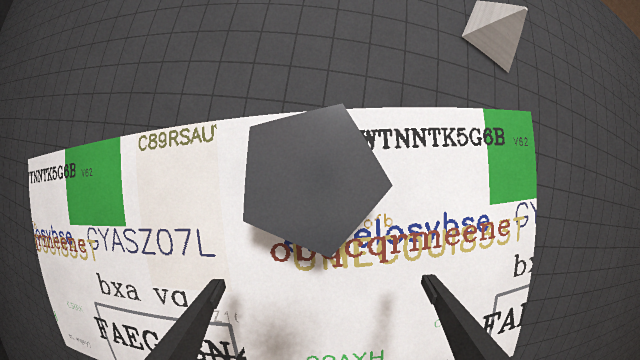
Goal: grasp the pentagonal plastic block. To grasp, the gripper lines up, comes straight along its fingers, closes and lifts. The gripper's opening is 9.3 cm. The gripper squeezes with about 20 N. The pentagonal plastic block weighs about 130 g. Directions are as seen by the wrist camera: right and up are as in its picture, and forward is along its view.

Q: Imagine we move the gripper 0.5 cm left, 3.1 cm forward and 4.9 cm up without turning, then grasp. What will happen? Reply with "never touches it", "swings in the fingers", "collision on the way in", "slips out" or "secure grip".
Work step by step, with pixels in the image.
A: Open fingertips: (231, 179) and (396, 175)
Their height above the table: 1.9 cm
Way in: clear.
The fingers overlap it by 1.8 cm from their tips.
Width at the pads: 7.3 cm
Once gripped, the pads press on it head-on.
Weight: about 130 g
Center of mass: (312, 178)
The pads can hold that.
Answer: secure grip

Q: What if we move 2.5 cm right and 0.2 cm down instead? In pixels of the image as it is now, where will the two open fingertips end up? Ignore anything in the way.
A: (276, 290) and (464, 277)

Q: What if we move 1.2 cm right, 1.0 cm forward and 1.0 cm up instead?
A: (252, 259) and (436, 252)

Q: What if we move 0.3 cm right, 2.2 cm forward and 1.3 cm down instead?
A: (244, 290) and (409, 286)

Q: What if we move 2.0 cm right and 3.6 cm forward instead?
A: (278, 263) and (430, 256)
